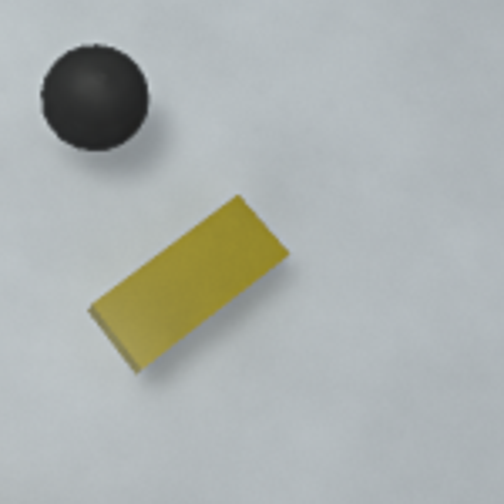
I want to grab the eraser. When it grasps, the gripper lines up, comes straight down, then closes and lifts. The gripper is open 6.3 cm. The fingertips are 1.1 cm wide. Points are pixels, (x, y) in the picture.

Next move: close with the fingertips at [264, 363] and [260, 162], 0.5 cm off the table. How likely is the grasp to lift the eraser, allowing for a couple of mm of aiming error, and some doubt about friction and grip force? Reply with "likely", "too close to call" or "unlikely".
unlikely
